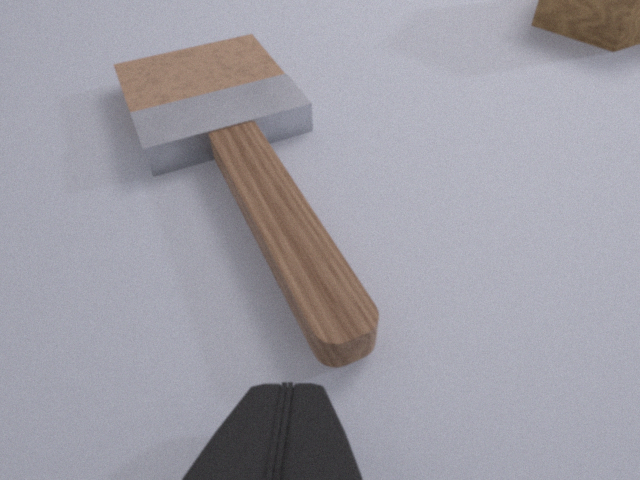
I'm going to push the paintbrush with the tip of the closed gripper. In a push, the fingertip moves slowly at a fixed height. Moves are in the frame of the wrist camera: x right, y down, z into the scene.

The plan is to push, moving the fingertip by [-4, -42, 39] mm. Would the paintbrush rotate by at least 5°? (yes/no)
yes
